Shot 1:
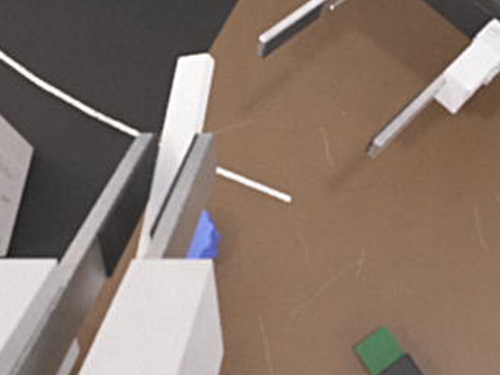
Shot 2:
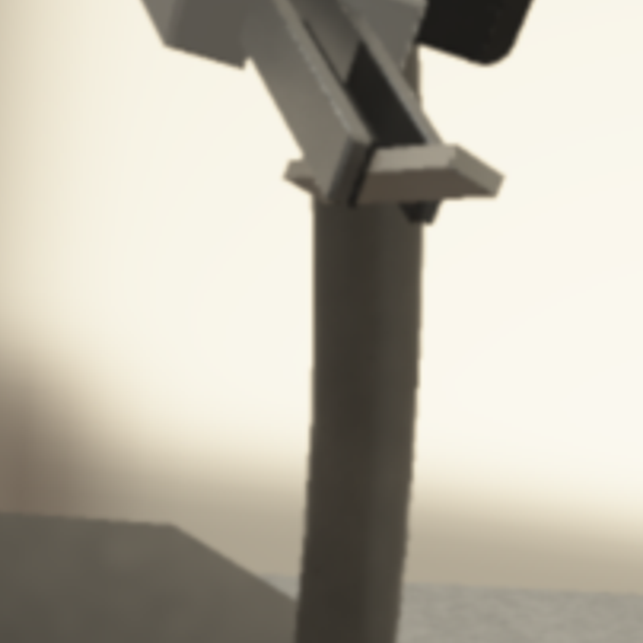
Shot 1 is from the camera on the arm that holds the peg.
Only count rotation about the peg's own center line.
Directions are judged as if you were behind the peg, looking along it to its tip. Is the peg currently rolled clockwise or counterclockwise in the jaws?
counterclockwise
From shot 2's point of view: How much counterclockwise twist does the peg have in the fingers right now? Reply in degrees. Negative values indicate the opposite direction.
-17
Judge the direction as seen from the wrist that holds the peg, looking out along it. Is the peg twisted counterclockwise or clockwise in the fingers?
counterclockwise
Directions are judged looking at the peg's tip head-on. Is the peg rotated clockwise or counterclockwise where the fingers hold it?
clockwise
